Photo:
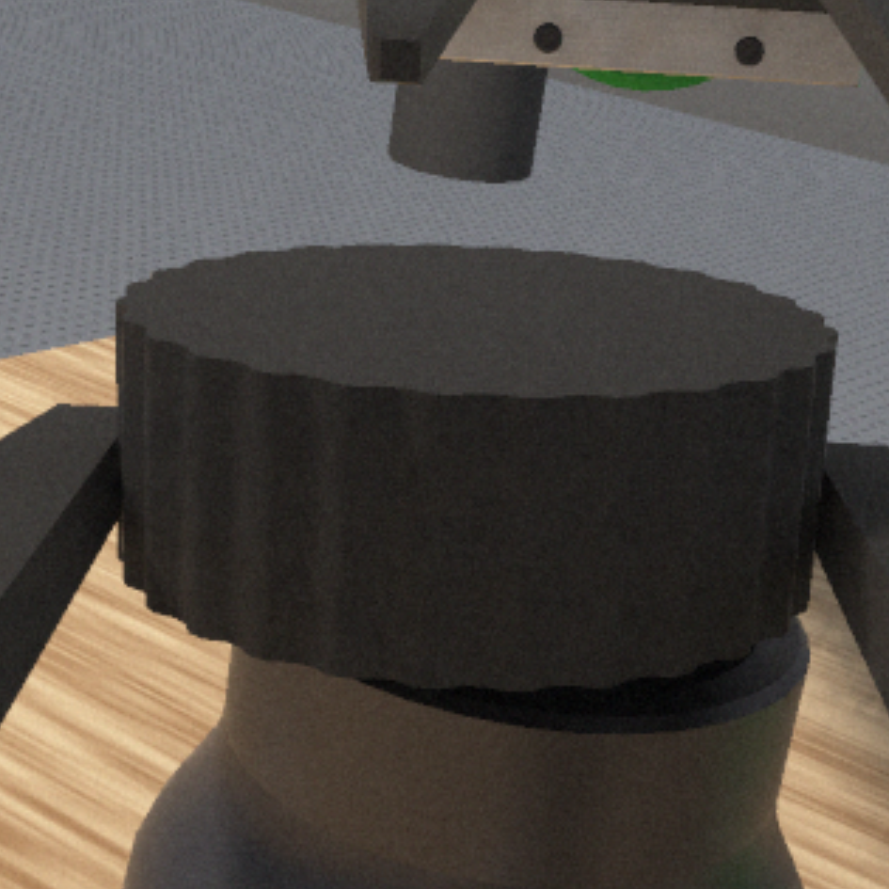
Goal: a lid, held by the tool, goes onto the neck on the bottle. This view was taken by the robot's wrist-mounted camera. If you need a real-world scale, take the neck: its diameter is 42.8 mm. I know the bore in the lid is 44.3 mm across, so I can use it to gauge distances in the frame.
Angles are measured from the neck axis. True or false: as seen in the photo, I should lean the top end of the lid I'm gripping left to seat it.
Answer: False
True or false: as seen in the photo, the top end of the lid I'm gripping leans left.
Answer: True
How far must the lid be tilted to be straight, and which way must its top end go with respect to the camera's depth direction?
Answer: 3.2 degrees, top end toward the camera
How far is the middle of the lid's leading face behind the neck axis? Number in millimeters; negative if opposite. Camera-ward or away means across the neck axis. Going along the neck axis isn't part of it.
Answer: -3.7
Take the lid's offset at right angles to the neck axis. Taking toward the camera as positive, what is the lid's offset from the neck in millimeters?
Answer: 3.7 mm
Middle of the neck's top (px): (527, 585)
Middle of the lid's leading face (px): (465, 556)
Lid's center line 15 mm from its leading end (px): (475, 354)
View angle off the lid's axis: 71.0 degrees
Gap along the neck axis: 3.0 mm
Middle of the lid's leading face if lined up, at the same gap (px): (534, 548)
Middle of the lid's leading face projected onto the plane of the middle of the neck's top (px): (459, 594)
